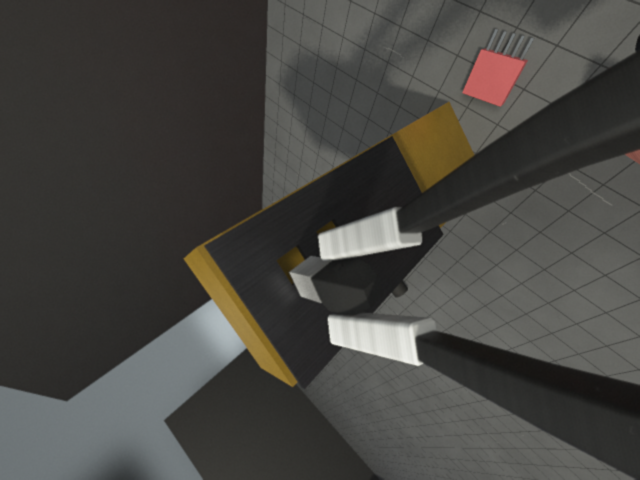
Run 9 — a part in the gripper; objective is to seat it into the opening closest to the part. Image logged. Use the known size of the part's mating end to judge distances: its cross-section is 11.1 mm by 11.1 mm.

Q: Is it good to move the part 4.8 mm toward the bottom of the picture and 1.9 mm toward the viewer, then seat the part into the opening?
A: No. That move goes the wrong way. Swing the part's tail end 13° toward the top of the picture and 7° toward the viewer, pivoting on its leading end. Move the part 4.8 mm toward the top of the picture and 1.9 mm toward the viewer. Then guide it straight in.
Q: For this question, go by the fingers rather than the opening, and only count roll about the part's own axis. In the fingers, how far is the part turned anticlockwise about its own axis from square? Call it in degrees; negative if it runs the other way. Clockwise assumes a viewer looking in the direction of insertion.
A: 29
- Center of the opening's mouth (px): (295, 264)
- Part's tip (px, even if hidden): (304, 275)
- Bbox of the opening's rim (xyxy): [276, 244, 313, 285]
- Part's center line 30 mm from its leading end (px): (365, 289)
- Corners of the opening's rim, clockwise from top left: (276, 260), (298, 244), (313, 268), (292, 285)
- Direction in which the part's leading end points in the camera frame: [-0.64, -0.05, 0.77]
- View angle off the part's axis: 38°
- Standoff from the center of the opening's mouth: 2.7 mm
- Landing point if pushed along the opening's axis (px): (301, 276)
